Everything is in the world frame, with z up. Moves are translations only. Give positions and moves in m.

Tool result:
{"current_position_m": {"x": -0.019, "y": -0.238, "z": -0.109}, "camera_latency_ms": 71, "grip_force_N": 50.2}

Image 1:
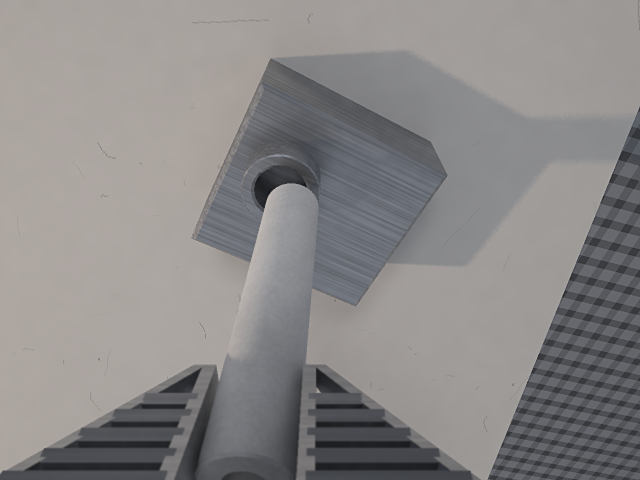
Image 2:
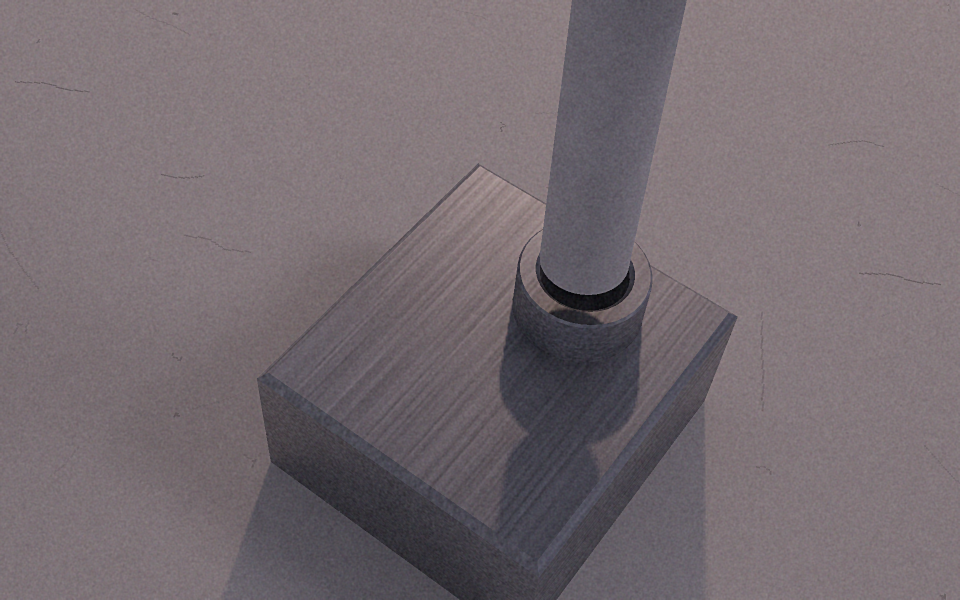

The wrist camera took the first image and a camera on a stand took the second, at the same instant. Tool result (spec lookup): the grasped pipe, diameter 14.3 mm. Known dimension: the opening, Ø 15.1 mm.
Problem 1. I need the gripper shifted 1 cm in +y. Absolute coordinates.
{"x": -0.019, "y": -0.228, "z": -0.109}
